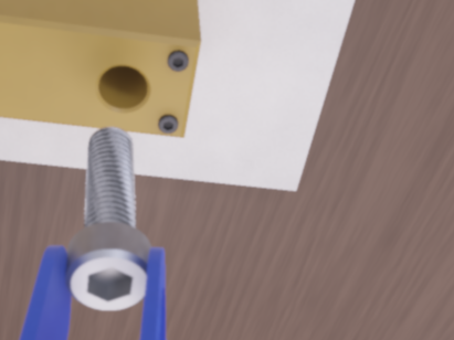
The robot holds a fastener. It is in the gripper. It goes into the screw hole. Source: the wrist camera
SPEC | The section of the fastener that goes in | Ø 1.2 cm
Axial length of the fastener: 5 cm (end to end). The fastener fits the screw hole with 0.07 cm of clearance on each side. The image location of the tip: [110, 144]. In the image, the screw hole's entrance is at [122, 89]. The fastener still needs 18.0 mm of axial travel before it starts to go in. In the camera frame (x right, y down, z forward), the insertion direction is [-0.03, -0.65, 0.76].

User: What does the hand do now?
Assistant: Tilt the fastener's back end 3° left, pivoting on its tip. Move the fastener 2 mm right and 6 mm toward the camera. Then slide it straight in.
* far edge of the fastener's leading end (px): [109, 162]
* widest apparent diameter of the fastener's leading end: 44 px
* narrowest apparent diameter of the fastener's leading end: 36 px
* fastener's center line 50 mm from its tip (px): [109, 283]
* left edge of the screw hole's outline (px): [98, 86]
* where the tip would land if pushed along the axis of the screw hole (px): [114, 107]
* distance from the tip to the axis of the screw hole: 6 mm
